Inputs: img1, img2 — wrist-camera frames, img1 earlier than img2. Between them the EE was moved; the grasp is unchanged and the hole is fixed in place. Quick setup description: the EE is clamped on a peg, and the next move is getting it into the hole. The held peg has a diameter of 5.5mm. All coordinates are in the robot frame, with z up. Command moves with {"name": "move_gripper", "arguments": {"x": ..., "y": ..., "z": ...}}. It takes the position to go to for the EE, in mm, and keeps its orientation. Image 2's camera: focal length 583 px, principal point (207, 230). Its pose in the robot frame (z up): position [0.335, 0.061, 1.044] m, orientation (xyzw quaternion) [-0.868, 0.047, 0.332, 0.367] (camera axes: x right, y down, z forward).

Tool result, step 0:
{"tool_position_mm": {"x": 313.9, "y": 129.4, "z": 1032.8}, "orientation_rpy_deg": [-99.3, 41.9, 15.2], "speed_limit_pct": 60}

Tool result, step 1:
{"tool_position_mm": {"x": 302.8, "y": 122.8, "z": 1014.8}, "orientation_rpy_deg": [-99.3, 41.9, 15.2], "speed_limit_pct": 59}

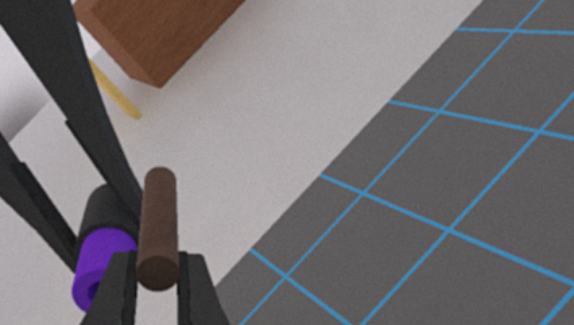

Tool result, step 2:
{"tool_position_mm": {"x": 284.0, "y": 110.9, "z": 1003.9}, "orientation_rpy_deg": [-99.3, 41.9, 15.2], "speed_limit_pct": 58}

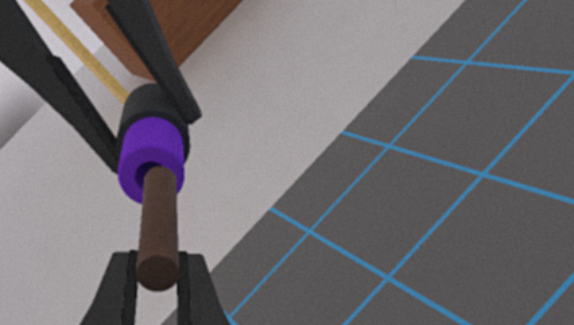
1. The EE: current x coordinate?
284.0

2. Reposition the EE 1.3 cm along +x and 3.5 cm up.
{"name": "move_gripper", "arguments": {"x": 297.0, "y": 110.9, "z": 1038.9}}

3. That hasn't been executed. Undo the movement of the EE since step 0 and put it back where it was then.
{"name": "move_gripper", "arguments": {"x": 313.9, "y": 129.4, "z": 1032.8}}
